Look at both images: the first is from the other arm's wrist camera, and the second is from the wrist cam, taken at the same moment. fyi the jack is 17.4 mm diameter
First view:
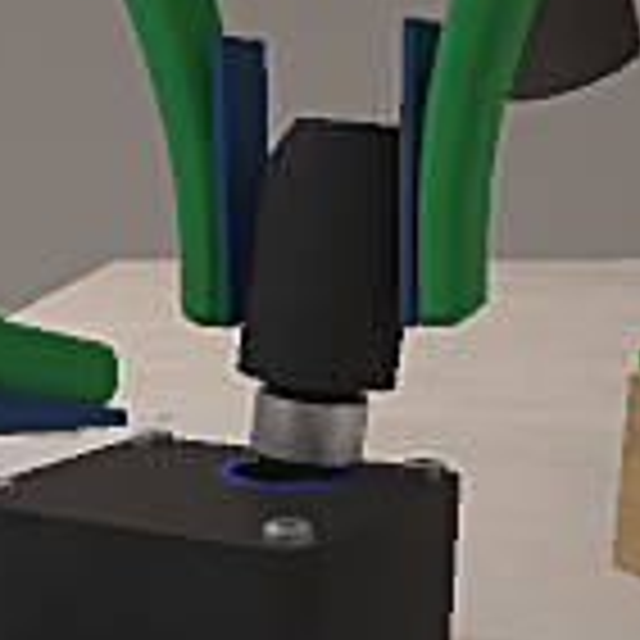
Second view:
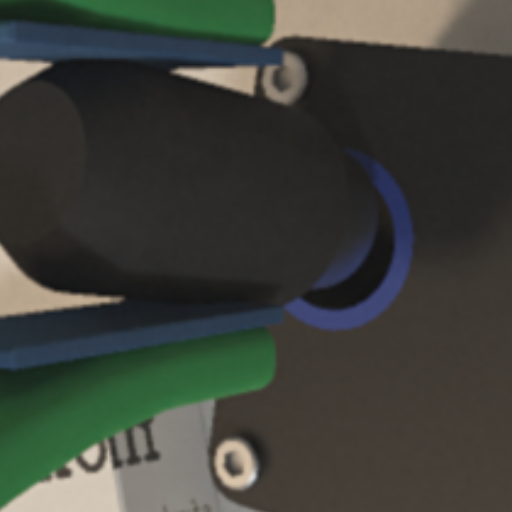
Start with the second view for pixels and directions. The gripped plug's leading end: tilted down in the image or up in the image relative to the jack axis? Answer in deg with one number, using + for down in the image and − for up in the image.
6
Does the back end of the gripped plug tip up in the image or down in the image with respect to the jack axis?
Up
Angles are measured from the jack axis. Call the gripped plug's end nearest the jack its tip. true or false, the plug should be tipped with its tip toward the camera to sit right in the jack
false
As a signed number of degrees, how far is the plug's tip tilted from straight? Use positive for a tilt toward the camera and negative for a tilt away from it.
+2°
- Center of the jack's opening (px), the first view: [287, 471]
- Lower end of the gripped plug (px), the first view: [302, 467]
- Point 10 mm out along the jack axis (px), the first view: [289, 407]
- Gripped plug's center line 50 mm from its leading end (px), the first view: [350, 129]
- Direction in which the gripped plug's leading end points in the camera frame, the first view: [-0.08, 0.95, 0.30]
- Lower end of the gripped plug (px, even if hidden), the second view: [328, 218]
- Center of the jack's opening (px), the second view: [332, 238]
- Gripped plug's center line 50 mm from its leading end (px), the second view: [33, 163]
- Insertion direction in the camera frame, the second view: [0.60, 0.04, 0.80]
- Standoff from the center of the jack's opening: 0.8 mm
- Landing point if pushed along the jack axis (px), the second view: [331, 218]
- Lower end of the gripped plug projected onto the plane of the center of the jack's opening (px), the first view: [302, 472]
